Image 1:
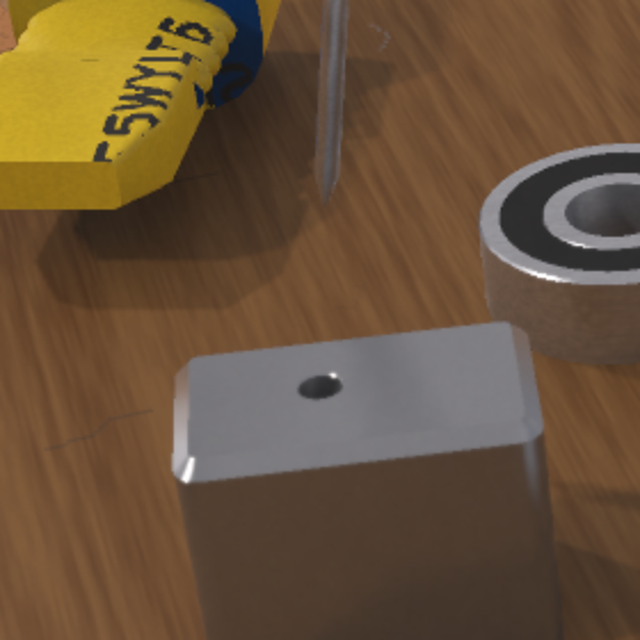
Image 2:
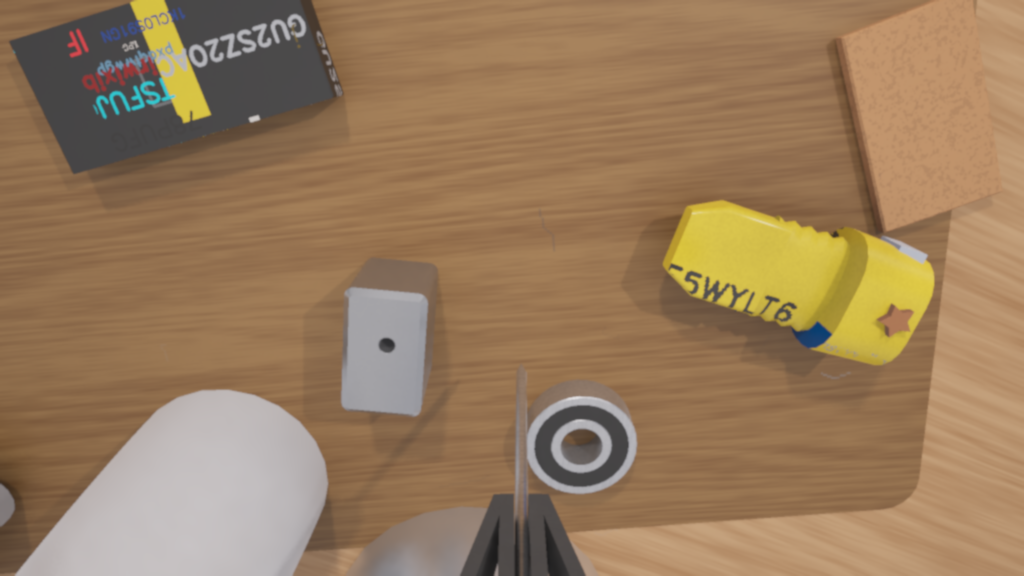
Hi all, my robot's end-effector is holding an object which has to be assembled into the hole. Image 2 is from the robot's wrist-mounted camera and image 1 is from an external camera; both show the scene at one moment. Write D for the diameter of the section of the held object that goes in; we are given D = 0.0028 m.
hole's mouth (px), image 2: (386, 345)
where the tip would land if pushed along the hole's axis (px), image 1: (325, 209)
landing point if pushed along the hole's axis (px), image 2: (521, 363)
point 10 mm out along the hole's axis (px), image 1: (307, 304)
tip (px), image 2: (521, 364)
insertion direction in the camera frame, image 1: [0.03, 0.82, 0.58]
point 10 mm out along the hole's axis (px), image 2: (380, 361)
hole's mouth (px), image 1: (320, 386)
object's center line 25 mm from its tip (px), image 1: (335, 6)
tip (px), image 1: (324, 206)
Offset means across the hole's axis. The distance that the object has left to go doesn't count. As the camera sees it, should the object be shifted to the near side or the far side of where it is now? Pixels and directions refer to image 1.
the near side
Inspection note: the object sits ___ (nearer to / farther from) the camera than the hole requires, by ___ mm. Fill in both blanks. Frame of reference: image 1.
Farther from, 37 mm
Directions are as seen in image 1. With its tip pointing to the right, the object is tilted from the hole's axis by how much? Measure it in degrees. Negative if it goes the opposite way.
-10
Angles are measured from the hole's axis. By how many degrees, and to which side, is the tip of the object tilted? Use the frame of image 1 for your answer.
10° to the left
